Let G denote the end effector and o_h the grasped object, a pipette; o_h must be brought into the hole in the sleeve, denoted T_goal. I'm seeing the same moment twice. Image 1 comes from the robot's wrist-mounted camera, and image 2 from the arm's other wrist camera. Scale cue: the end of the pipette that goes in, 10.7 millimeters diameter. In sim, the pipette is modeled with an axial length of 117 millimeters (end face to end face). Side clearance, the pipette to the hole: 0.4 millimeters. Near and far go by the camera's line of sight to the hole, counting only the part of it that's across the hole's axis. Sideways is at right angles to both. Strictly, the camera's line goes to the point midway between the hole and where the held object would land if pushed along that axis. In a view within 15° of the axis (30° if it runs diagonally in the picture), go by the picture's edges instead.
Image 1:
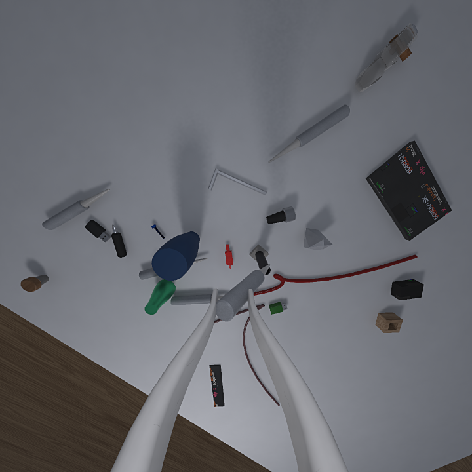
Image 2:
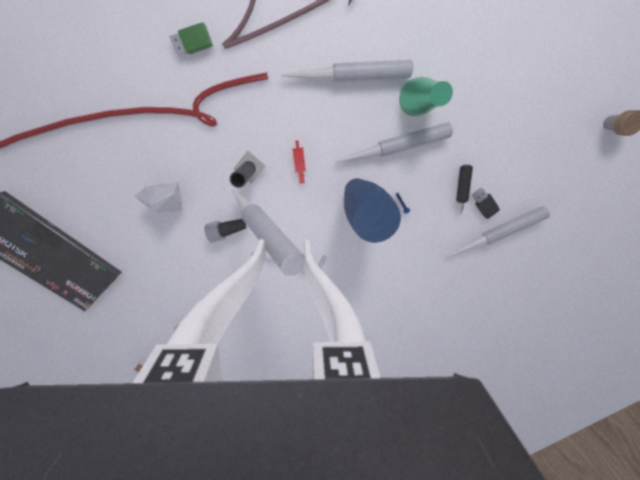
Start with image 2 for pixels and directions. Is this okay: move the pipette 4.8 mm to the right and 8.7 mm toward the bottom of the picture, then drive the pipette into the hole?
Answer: No. That move goes the wrong way. Tilt the pipette's tail end 27° to the left and 8° toward the top of the picture, pivoting on its tip. Shift the pipette 4.8 mm to the right and 8.7 mm toward the top of the picture. Then slide it straight in.
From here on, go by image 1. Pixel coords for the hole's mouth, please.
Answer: (265, 270)
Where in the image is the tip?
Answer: (269, 264)
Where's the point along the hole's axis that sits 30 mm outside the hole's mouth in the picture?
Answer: (270, 283)
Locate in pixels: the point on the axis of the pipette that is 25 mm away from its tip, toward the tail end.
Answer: (263, 270)
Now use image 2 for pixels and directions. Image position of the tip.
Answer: (232, 190)
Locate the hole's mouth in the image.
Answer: (237, 179)
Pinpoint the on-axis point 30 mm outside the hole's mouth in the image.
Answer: (229, 188)
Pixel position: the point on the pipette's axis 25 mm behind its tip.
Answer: (242, 201)
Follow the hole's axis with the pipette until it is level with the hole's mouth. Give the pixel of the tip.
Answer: (233, 190)
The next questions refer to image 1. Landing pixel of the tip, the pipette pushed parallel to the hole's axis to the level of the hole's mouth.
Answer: (269, 264)
